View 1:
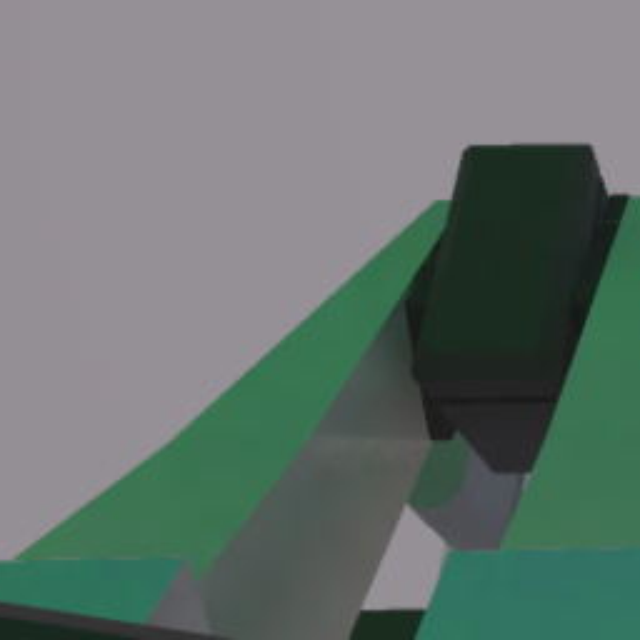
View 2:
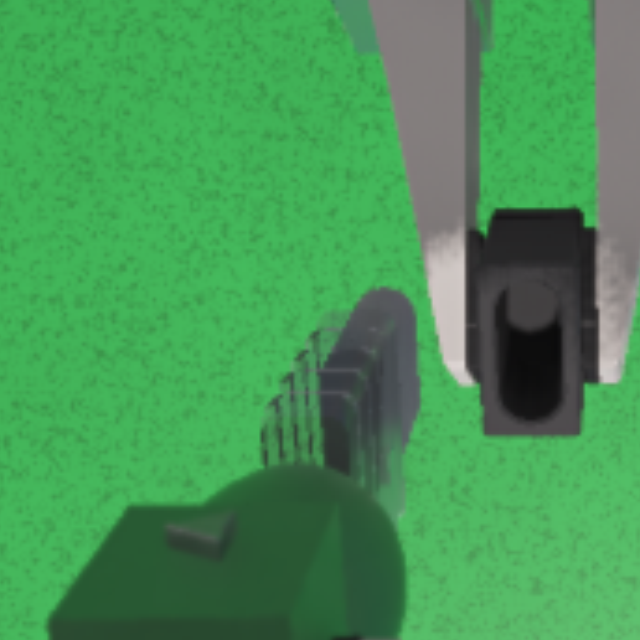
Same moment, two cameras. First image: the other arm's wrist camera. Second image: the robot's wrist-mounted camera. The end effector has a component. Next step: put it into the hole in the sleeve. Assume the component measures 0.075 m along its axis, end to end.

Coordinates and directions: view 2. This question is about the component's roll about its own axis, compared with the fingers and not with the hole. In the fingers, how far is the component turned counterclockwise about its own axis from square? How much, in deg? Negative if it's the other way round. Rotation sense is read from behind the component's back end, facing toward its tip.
0

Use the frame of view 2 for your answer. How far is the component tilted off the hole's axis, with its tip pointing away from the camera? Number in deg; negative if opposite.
1

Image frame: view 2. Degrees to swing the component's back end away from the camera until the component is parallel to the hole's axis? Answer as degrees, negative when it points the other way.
1
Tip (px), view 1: (444, 432)
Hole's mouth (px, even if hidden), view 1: (567, 364)
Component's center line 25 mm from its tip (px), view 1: (506, 507)
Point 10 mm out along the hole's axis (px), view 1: (586, 402)
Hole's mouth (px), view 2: (528, 352)
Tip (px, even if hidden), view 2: (389, 356)
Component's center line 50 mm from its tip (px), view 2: (284, 595)
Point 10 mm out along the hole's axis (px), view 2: (523, 387)
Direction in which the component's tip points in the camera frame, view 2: [-0.01, -0.29, 0.96]
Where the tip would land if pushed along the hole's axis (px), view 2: (401, 326)
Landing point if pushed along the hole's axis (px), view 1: (416, 400)
